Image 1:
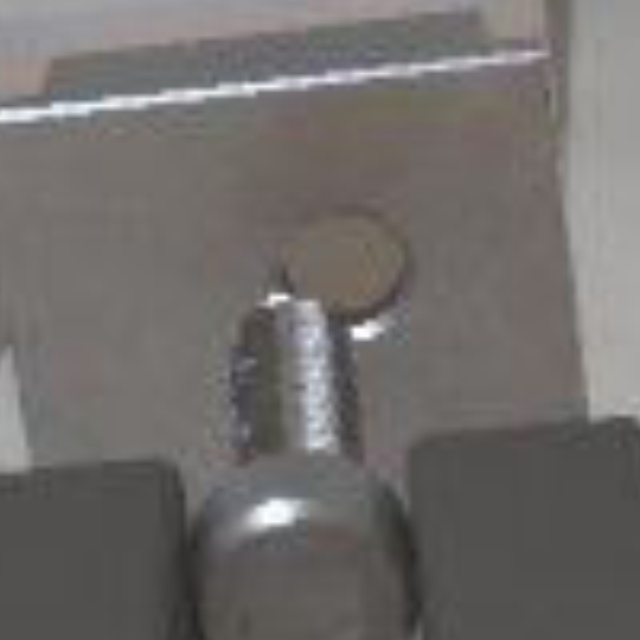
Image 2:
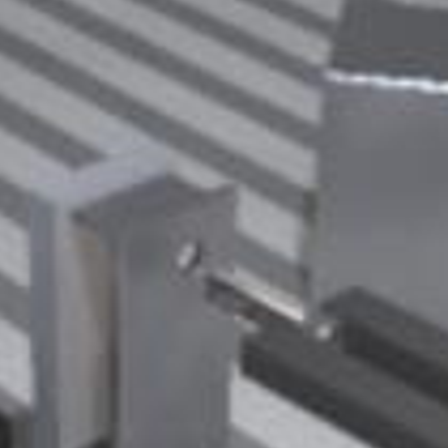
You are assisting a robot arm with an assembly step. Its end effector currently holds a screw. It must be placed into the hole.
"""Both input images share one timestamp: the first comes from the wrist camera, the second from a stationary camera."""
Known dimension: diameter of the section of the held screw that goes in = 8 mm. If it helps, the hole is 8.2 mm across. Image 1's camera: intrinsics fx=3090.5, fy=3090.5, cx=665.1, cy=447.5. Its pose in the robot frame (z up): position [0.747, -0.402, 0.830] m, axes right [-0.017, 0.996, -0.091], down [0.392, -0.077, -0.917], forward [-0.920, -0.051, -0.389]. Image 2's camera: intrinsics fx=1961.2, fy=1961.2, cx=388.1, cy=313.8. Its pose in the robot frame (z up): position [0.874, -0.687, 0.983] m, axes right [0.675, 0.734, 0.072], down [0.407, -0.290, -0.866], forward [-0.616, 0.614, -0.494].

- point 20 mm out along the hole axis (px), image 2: (254, 290)
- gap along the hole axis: 0.010 m
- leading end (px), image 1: (293, 347)
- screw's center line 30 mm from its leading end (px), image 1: (301, 553)
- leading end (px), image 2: (212, 283)
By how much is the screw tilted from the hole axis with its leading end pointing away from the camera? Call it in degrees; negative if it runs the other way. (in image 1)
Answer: -2
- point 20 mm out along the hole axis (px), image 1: (345, 382)
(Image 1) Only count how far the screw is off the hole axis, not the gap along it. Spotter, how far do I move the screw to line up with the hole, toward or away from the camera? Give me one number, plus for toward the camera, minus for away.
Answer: +2 mm
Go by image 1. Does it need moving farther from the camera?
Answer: No.
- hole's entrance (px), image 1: (343, 274)
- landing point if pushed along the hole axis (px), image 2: (182, 268)
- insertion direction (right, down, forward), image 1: [-0.10, -0.38, 0.92]
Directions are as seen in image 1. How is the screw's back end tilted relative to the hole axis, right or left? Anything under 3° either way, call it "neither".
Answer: neither
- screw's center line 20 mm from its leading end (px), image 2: (276, 317)
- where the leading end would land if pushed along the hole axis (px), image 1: (294, 295)
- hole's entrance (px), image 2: (193, 259)
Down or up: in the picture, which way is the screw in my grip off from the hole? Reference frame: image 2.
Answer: down
